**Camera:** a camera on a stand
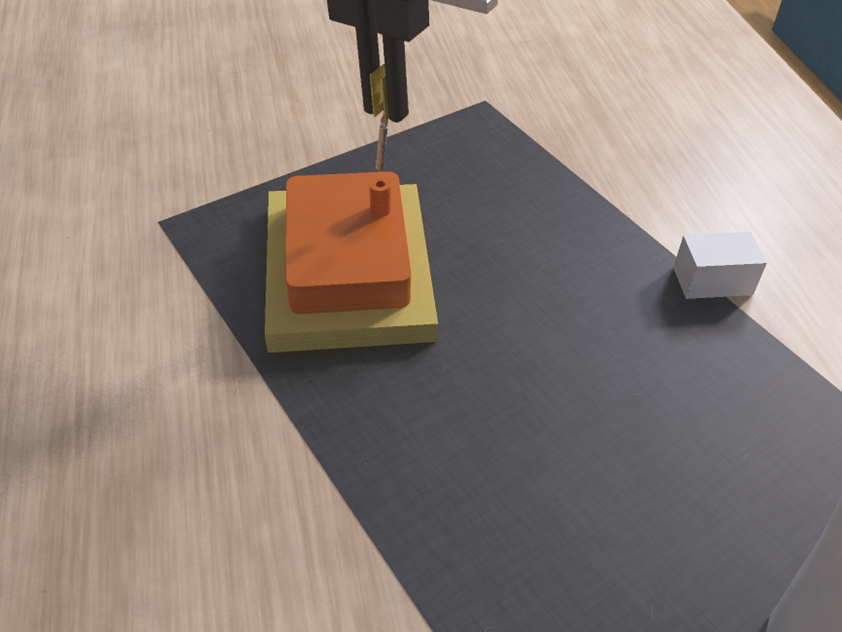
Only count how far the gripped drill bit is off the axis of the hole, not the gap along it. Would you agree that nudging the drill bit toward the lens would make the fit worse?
Yes
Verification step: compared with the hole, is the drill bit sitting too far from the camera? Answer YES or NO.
NO
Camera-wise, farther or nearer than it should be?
Nearer
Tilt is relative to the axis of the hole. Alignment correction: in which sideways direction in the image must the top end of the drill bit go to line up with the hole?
Left
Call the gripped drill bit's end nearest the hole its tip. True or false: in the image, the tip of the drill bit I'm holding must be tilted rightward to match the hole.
True
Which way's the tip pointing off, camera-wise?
Away from the camera.
